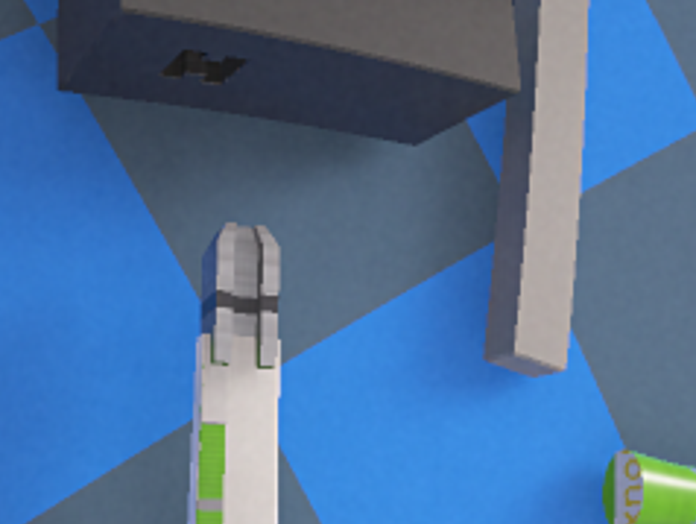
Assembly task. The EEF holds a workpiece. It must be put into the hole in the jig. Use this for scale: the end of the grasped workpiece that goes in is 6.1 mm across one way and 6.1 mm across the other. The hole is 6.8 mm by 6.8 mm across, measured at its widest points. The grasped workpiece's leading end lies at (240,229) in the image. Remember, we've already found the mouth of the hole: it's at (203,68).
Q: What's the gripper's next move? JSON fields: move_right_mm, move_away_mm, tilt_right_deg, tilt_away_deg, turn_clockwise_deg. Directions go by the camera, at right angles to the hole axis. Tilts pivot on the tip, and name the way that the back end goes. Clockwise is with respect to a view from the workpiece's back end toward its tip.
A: {"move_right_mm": -3.3, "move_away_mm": -3.0, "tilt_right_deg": 3, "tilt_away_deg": 1, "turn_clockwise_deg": 9}
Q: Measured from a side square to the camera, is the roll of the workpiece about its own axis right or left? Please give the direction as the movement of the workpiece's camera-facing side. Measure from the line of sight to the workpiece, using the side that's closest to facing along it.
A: Right
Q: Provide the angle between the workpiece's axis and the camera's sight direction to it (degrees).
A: 72
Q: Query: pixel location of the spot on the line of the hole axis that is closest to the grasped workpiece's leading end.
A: (206,221)
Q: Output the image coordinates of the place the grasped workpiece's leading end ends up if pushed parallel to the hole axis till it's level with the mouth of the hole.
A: (236,79)
